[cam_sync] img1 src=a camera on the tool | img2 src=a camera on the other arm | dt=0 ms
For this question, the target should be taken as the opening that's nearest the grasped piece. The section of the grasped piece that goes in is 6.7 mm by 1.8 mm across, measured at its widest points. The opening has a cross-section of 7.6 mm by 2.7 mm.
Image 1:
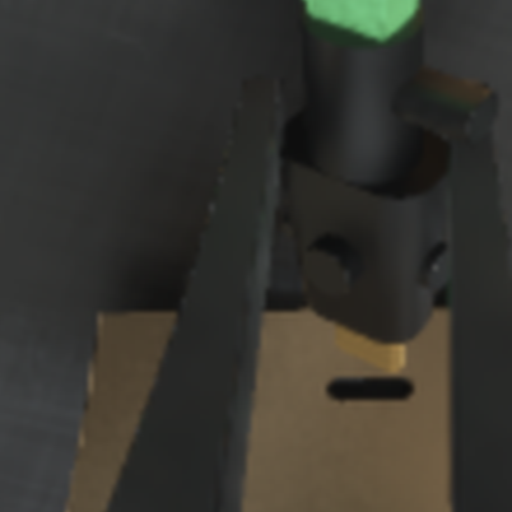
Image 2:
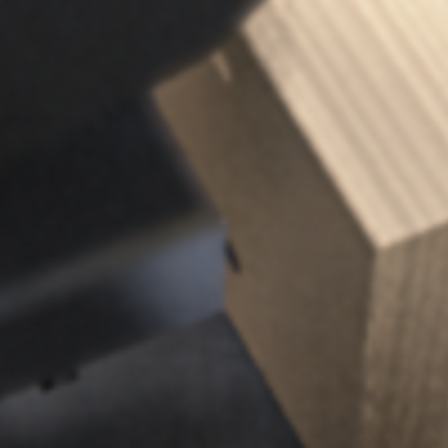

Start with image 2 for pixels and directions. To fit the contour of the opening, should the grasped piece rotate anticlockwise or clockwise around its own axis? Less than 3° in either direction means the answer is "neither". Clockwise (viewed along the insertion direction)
anticlockwise
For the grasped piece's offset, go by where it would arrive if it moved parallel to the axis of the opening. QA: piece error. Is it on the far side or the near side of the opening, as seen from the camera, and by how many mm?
Near side, 1.2 mm
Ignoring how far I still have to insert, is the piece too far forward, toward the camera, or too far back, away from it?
It's too far forward.
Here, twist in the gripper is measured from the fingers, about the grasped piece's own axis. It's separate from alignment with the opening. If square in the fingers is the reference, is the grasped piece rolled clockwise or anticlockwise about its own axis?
clockwise
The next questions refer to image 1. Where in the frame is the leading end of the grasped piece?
(369, 354)
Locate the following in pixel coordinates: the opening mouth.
(370, 388)
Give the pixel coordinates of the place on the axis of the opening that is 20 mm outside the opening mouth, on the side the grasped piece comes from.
(366, 221)
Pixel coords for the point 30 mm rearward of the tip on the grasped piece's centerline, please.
(363, 77)
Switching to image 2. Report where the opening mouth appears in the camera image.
(220, 238)
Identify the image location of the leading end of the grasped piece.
(158, 251)
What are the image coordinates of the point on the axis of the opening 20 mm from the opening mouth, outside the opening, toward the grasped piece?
(12, 321)
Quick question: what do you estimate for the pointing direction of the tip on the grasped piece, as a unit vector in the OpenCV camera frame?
[0.90, -0.41, 0.18]
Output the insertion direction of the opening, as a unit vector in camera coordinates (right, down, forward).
[0.90, -0.41, 0.18]
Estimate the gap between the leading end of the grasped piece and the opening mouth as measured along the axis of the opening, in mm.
6.0 mm
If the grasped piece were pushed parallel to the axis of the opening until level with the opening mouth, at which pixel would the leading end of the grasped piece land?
(220, 227)
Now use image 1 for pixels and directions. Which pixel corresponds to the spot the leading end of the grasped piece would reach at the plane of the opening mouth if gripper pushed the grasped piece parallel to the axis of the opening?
(370, 401)
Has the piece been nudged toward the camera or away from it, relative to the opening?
Toward it
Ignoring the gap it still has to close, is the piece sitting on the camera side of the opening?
Yes
